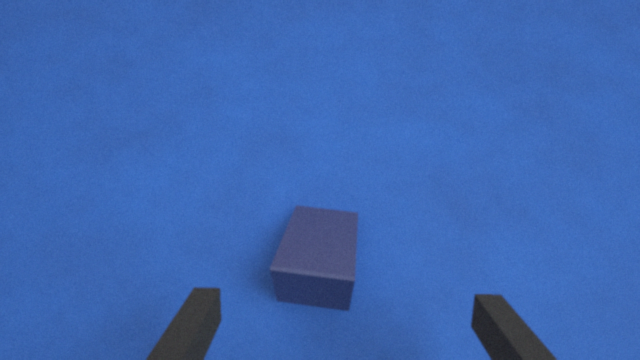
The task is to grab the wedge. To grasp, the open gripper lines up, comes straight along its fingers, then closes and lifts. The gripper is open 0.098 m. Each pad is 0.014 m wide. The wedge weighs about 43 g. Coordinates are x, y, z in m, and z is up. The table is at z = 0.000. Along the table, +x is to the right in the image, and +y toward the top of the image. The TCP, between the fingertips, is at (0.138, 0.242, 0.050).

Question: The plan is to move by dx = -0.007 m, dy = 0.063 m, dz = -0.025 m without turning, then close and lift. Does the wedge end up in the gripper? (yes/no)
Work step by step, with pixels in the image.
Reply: Open fingertips: (234, 205) and (416, 209)
Their height above the table: 0.025 m
Way in: clear.
Between the pads: nothing. They close 0.003 m to the side of it.
Answer: no
